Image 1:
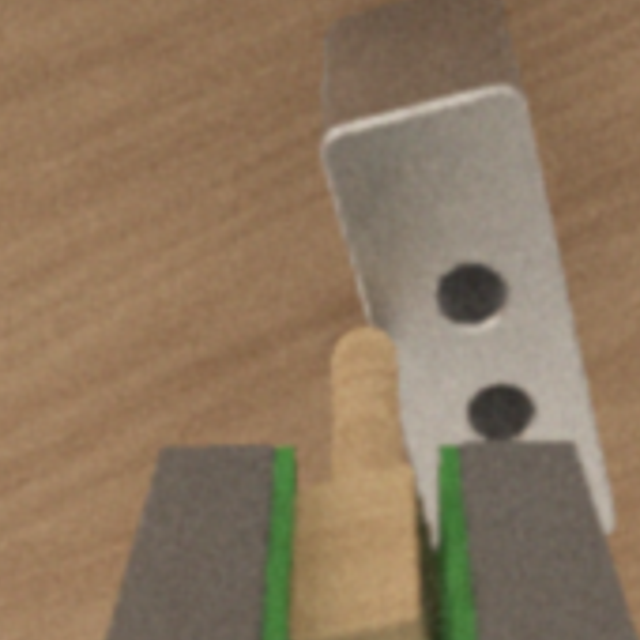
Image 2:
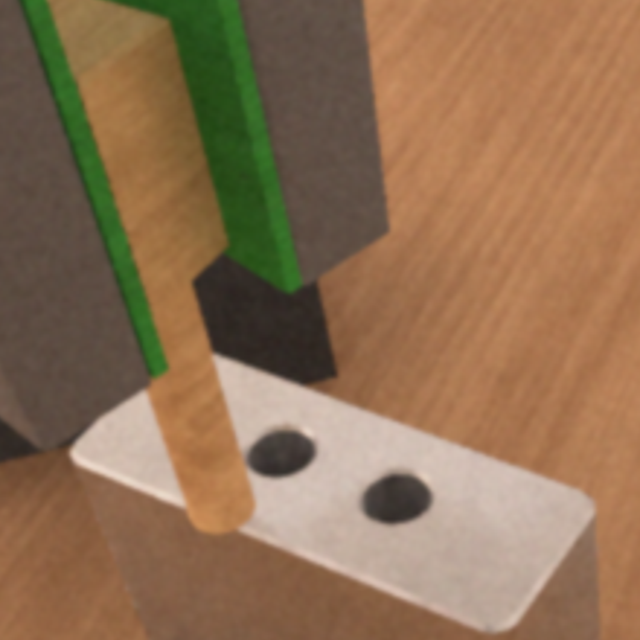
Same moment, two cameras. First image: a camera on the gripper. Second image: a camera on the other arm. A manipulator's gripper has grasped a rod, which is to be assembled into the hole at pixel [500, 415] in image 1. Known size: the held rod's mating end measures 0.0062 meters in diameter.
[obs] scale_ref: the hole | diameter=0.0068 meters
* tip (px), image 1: (365, 354)
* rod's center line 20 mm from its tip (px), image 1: (367, 464)
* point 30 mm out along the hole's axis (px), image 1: (526, 593)
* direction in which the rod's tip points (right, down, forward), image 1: [0.03, -0.56, 0.83]
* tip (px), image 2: (223, 511)
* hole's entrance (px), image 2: (396, 495)
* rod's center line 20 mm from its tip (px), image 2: (171, 349)
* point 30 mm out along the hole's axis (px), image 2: (348, 244)
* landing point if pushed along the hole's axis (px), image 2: (229, 530)
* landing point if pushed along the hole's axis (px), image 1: (365, 341)
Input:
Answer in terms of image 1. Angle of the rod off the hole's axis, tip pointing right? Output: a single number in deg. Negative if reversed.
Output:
0.0
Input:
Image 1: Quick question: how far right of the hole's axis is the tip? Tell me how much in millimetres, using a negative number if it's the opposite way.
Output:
-13
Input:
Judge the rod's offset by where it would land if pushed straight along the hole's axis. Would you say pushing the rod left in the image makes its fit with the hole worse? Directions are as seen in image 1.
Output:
Yes
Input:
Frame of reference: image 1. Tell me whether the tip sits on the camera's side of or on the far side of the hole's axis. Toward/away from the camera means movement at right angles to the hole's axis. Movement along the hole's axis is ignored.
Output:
camera's side
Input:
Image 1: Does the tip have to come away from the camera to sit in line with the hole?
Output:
yes
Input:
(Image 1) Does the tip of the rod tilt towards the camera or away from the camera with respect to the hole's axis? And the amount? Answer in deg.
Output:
0.0 deg
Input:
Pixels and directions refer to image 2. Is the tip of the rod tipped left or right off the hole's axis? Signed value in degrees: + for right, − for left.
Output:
0.0
